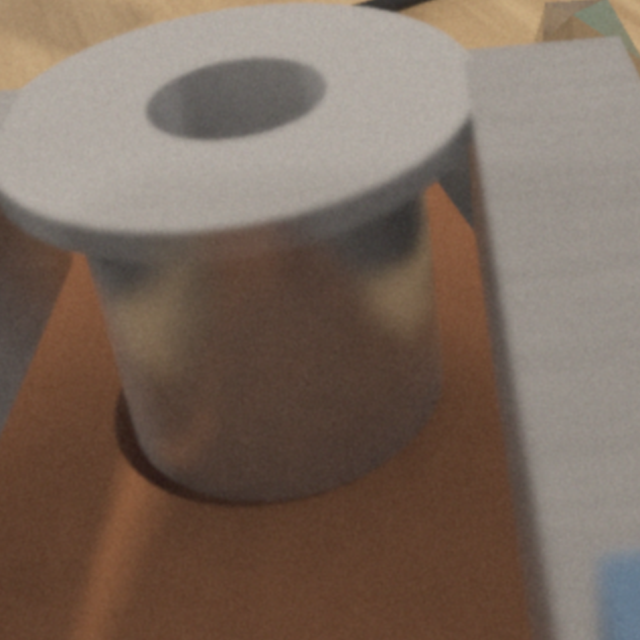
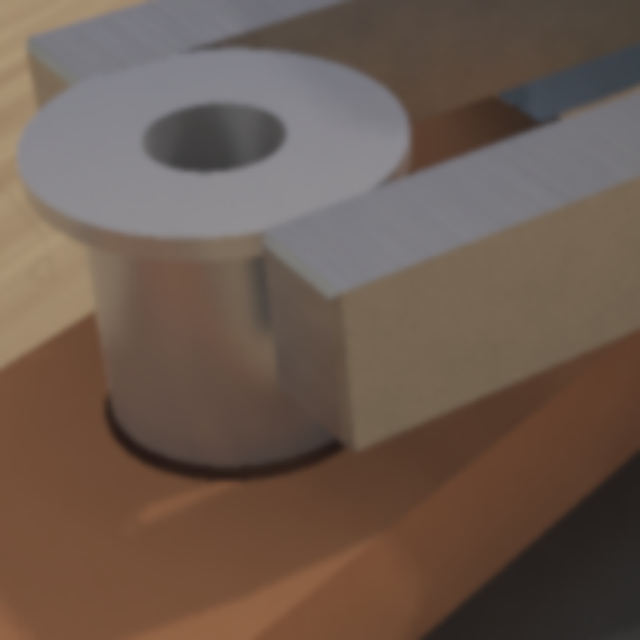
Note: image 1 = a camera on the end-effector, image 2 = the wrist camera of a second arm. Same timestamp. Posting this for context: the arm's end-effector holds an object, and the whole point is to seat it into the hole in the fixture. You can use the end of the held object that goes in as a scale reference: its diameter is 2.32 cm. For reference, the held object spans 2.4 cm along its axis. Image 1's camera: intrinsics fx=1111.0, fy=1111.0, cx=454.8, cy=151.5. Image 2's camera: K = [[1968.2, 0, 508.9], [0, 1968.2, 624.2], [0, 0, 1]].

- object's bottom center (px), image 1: [290, 382]
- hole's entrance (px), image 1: [279, 383]
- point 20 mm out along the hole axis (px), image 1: [236, 153]
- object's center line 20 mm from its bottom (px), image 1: [247, 152]
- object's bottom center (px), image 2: [243, 386]
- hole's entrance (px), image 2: [245, 395]
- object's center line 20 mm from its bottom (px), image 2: [219, 183]
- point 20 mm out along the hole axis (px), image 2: [218, 193]
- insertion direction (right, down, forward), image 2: [0.02, 0.74, 0.67]
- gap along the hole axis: 0.3 mm
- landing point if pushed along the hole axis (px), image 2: [244, 389]
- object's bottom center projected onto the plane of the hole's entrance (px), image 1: [291, 385]
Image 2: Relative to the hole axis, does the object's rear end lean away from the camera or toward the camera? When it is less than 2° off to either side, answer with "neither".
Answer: neither
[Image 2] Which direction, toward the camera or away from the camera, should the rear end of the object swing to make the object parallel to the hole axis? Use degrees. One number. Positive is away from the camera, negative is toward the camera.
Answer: 0
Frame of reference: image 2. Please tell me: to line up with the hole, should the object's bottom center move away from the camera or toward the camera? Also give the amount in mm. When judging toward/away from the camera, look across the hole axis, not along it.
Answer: toward, 1.0 mm
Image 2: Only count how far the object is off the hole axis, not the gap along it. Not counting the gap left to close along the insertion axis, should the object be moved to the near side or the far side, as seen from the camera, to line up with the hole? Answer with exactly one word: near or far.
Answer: near
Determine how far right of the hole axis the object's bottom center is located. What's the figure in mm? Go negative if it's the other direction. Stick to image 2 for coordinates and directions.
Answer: 0.0
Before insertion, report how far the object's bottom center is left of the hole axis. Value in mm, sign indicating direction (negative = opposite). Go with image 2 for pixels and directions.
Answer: 0.0
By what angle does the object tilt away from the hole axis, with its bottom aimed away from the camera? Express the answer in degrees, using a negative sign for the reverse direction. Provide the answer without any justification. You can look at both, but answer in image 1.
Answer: 1
